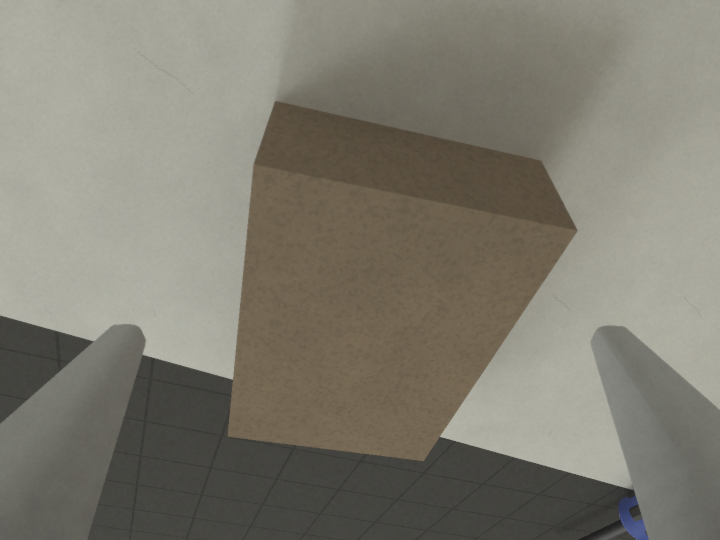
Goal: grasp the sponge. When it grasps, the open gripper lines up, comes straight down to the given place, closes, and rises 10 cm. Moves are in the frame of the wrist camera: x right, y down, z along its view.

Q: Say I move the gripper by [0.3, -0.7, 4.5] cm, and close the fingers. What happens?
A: It's held firmly, and lifts cleanly.

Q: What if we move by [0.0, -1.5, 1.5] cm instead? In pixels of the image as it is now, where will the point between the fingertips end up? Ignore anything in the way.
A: [365, 253]

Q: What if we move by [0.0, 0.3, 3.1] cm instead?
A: [365, 328]
